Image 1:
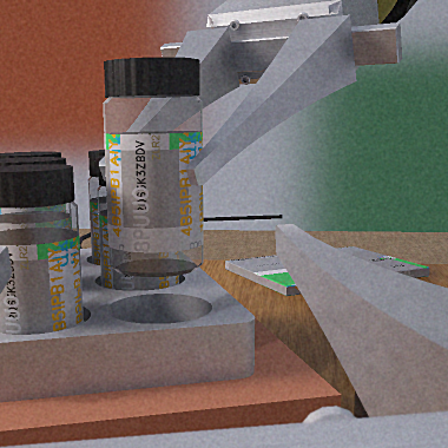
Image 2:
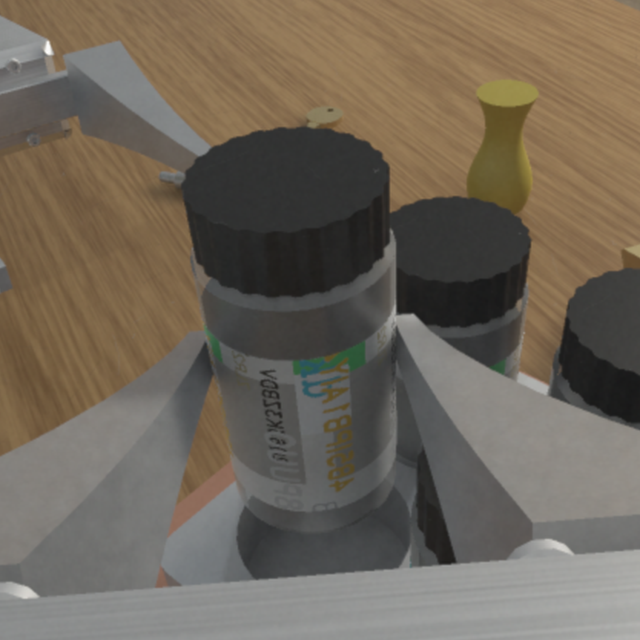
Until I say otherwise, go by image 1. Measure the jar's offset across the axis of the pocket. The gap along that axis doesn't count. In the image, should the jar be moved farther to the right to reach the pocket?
Yes
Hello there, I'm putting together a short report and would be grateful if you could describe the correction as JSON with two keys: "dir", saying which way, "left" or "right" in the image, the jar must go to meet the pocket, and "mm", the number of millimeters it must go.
{"dir": "right", "mm": 0.8}
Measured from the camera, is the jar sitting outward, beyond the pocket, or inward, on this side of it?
Inward
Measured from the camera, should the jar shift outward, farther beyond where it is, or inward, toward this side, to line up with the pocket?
Outward
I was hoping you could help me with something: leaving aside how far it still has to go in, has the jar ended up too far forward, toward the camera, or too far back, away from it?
forward
